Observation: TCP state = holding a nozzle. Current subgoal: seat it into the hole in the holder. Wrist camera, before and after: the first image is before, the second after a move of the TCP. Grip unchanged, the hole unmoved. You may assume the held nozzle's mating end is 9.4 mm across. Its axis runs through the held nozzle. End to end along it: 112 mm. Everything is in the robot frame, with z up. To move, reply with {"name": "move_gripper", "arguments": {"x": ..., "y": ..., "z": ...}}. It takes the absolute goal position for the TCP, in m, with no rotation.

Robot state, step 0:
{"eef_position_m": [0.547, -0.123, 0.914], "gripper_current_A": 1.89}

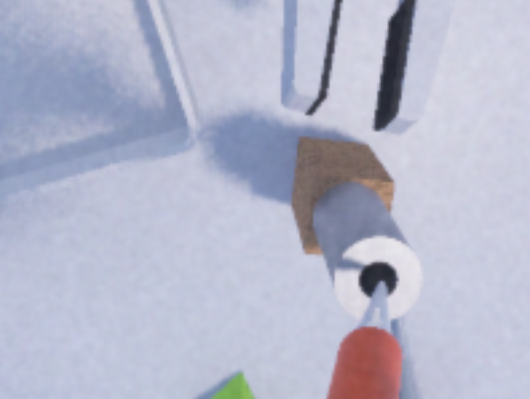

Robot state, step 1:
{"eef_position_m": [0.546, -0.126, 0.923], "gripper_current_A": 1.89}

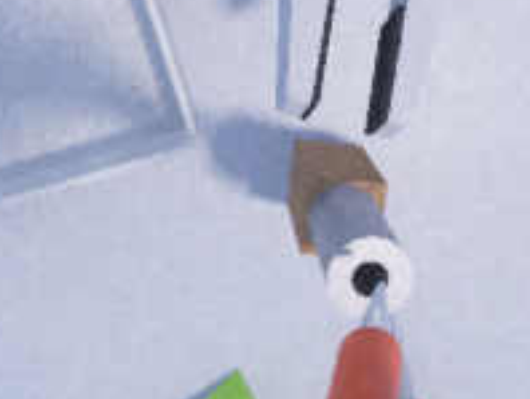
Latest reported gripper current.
1.89 A
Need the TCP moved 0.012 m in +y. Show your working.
Now at [0.546, -0.126, 0.923]
Move by [0.000, 0.012, 0.000]
x: 0.546 + 0.000 = 0.546
y: -0.126 + 0.012 = -0.114
z: 0.923 + 0.000 = 0.923
Answer: {"name": "move_gripper", "arguments": {"x": 0.546, "y": -0.114, "z": 0.923}}
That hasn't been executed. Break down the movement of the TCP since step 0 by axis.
[-0.001, -0.003, 0.009]
